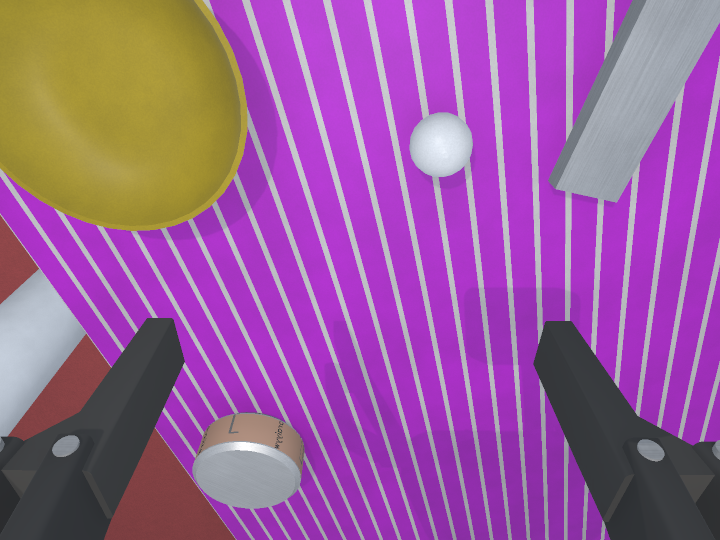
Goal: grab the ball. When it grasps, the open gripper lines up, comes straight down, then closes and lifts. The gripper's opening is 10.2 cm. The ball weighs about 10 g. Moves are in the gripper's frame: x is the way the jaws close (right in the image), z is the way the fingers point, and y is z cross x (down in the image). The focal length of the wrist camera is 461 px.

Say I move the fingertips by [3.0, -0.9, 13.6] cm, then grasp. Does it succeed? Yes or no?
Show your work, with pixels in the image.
Open fingertips: [320, 153] and [515, 155]
Their height above the table: 1.4 cm
Way in: clear.
The fingers overlap it by 1.8 cm from their tips.
Width at the pads: 3.1 cm
Once gripped, the pads press on it head-on.
Weight: about 10 g
Center of mass: [440, 145], 0.6 cm horizontally from the middle of where it's gripped
The pads can hold that.
Answer: Yes

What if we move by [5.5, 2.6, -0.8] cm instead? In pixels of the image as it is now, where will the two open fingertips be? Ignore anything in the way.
[372, 426] and [712, 428]

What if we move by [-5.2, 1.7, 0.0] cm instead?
[18, 383] and [354, 385]

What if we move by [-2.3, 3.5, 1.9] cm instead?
[153, 378] and [437, 380]

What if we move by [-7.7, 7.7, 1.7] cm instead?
[41, 455] and [293, 456]

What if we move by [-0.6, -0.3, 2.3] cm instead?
[181, 287] and [498, 289]

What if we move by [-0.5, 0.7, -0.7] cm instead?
[158, 376] and [523, 378]

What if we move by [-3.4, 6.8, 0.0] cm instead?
[125, 482] and [405, 484]

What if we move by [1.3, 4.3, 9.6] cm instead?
[284, 279] and [485, 281]
